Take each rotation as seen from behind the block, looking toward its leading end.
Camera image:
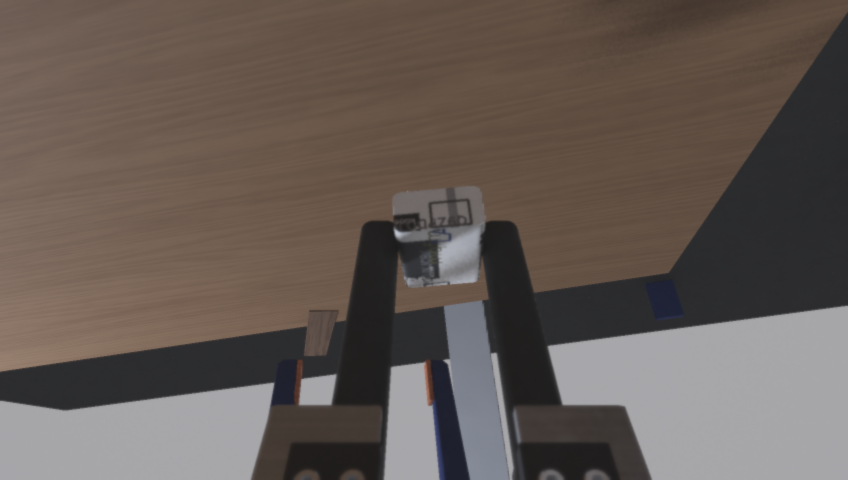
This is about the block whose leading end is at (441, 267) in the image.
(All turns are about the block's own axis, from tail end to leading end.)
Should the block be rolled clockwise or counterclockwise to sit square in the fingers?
clockwise
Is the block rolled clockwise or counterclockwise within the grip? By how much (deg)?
4° counterclockwise
